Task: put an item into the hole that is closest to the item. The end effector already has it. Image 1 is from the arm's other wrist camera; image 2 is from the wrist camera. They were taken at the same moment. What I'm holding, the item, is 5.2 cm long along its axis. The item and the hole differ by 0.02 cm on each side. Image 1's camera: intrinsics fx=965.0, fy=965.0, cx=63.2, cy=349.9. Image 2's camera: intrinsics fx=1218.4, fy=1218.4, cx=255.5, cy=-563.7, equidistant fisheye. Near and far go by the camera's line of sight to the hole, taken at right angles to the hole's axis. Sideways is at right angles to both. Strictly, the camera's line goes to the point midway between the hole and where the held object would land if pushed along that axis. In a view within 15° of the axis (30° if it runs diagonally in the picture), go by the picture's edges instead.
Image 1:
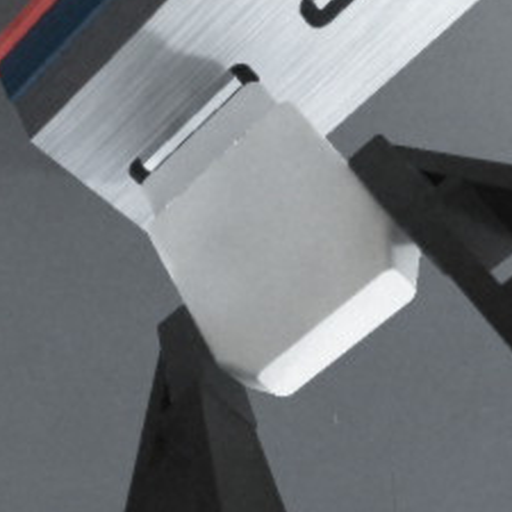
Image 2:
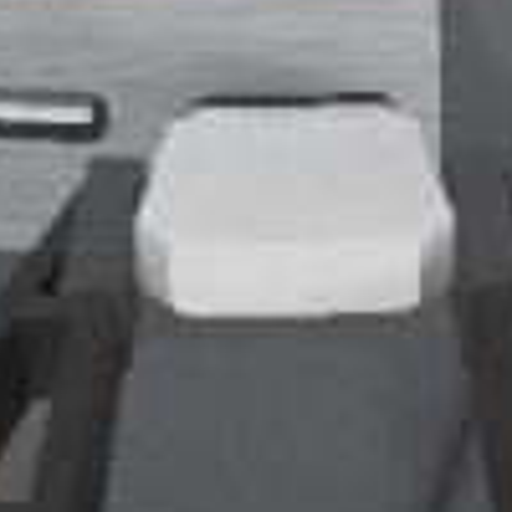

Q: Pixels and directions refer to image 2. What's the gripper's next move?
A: It's lined up and straight, so push it straight in.
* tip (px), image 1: [205, 144]
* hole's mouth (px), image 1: [193, 127]
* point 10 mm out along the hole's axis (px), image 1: [212, 156]
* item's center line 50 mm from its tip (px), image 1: [330, 327]
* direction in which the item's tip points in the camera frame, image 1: [-0.24, -0.66, 0.71]
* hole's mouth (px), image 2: [293, 120]
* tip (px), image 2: [293, 131]
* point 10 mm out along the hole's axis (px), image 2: [293, 140]
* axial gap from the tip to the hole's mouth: 6.0 mm
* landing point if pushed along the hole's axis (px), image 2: [292, 119]
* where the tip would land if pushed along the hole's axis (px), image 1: [193, 128]

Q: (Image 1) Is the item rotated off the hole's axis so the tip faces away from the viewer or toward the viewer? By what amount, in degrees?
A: 0°
